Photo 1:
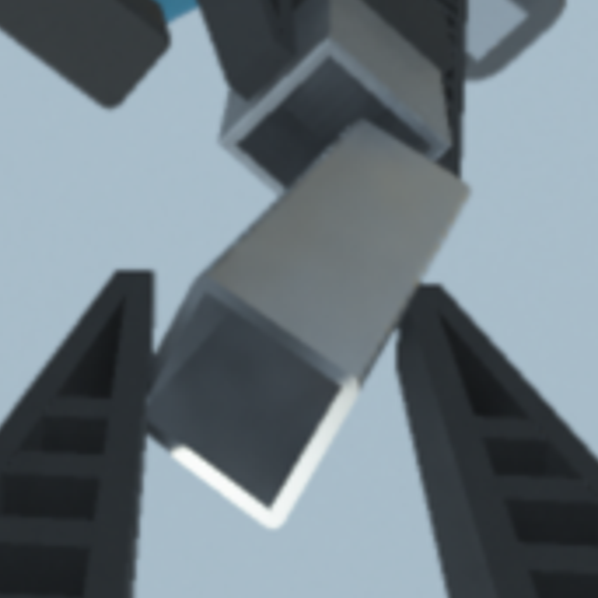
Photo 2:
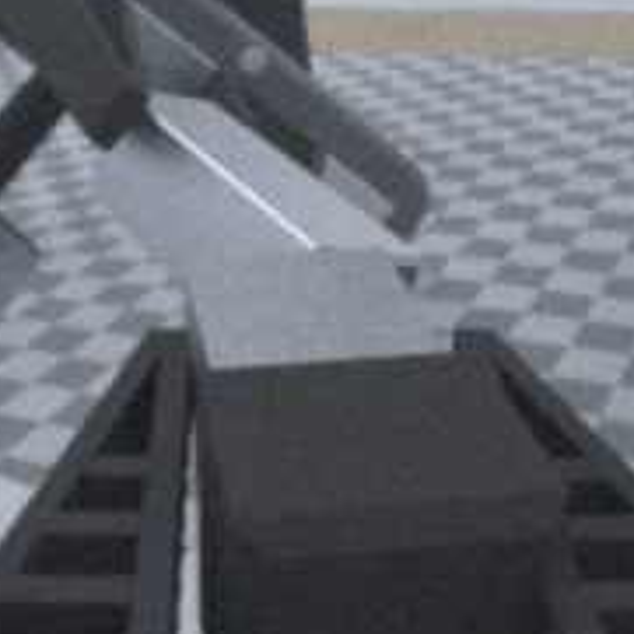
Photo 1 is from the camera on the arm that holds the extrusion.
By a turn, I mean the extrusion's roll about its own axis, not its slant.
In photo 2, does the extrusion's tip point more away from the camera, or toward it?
Toward

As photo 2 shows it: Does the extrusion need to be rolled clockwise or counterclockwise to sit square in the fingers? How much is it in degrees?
Clockwise, 25°

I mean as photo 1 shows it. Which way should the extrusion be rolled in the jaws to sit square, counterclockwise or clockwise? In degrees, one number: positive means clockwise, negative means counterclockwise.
-25

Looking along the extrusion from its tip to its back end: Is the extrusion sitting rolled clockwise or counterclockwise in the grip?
Counterclockwise

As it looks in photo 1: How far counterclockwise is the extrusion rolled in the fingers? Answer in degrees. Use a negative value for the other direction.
-25
